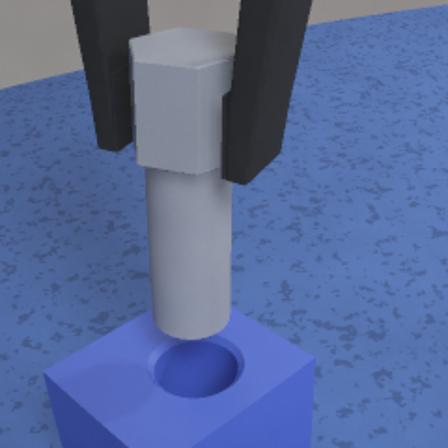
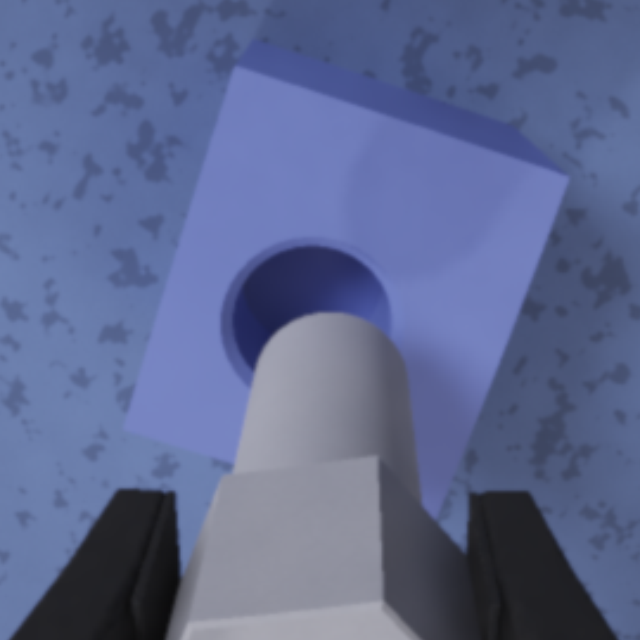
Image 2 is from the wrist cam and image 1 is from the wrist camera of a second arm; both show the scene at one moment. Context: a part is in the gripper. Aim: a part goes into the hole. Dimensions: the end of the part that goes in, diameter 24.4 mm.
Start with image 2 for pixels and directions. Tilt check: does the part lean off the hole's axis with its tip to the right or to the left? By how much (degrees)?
right, 2.1°
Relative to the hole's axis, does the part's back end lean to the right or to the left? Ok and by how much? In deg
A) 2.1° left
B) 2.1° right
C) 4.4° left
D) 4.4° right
A
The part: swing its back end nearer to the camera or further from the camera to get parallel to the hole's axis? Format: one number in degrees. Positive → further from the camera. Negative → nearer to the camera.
-0.9
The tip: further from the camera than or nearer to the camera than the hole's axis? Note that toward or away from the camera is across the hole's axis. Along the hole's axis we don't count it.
further
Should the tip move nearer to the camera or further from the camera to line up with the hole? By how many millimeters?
nearer, 4.4 mm
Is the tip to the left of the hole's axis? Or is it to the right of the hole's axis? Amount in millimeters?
right, 3.0 mm
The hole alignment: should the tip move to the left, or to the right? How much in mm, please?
left, 3.0 mm
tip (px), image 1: (191, 319)
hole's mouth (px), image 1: (195, 363)
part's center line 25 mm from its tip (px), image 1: (189, 253)
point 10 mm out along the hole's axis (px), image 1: (193, 340)
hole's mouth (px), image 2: (312, 326)
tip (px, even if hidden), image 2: (331, 380)
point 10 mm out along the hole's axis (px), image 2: (312, 346)
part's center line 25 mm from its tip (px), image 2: (328, 446)
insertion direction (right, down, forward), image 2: [-0.04, -0.20, 0.98]
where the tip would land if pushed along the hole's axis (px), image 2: (330, 350)
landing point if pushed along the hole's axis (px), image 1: (194, 353)
